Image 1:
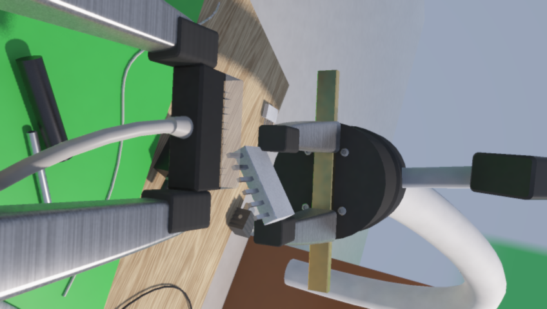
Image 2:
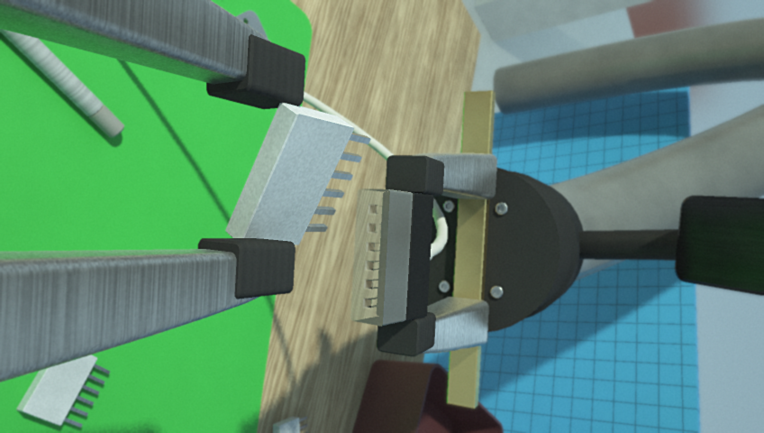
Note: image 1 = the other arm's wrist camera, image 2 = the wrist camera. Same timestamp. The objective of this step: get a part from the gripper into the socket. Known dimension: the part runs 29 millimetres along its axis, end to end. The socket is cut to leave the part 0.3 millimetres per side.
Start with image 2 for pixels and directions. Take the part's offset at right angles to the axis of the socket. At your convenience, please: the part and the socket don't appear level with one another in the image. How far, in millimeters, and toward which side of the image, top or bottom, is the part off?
Toward the top, 18.2 mm
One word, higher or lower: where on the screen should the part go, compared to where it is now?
lower
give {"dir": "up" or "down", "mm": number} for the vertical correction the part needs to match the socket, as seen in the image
{"dir": "down", "mm": 18.2}
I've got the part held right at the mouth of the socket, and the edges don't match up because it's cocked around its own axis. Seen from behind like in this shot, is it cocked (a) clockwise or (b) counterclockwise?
a
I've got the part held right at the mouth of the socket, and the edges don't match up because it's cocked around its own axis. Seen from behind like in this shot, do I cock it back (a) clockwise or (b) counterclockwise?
b
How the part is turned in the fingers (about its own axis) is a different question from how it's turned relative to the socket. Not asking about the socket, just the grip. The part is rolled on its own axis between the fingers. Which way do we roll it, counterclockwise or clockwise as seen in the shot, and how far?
Counterclockwise, 29°
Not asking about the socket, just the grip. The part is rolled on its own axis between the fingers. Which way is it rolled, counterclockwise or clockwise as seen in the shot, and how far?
Clockwise, 29°
